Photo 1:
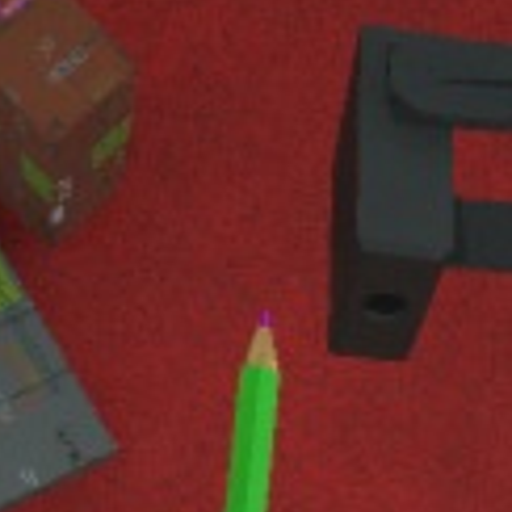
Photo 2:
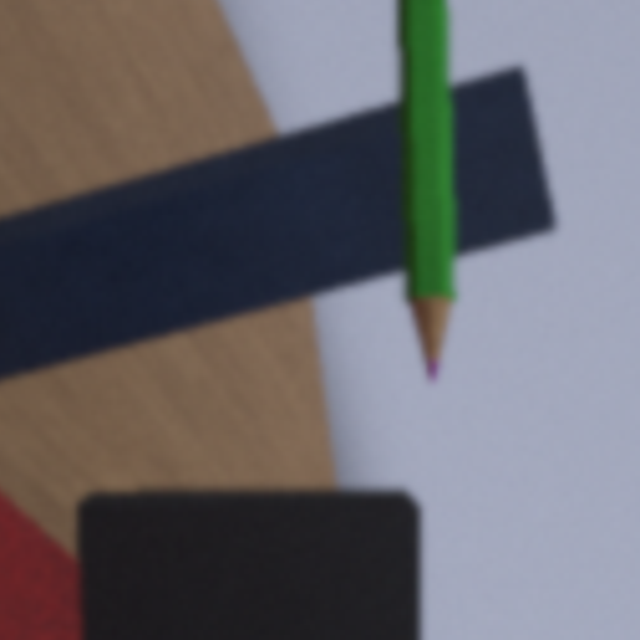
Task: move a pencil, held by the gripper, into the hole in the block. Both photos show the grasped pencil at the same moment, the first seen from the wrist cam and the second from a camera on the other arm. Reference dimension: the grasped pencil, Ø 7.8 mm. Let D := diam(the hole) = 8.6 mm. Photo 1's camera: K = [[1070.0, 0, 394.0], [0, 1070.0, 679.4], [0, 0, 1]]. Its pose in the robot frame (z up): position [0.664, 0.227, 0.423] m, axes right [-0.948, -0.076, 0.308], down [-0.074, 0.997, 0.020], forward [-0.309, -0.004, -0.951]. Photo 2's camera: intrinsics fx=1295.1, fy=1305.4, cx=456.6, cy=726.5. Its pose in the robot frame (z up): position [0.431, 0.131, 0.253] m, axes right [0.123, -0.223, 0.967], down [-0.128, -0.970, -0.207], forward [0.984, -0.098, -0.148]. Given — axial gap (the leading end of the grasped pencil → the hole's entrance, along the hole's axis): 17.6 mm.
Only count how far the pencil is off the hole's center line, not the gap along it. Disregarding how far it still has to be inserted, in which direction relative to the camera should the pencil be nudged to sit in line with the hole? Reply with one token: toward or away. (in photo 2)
toward
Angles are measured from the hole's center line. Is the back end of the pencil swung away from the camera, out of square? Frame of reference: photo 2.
Yes
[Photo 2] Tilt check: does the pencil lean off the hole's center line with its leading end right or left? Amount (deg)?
Right, 0.8 degrees
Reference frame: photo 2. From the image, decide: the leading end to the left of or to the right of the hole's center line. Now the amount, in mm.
Right, 23.2 mm
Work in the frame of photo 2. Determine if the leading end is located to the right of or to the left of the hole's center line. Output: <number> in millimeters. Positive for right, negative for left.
23.2
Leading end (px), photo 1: (266, 314)
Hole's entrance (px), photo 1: (385, 306)
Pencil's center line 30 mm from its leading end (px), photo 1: (249, 471)
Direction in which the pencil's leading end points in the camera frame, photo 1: [0.07, -0.98, 0.20]
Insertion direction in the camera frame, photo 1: [0.01, -0.98, 0.21]
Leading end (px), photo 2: (432, 381)
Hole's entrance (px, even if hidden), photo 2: (271, 492)
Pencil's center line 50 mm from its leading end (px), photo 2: (423, 39)
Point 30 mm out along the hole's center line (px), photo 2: (265, 258)
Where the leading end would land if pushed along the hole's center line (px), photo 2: (434, 499)
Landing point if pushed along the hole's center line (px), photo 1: (269, 227)
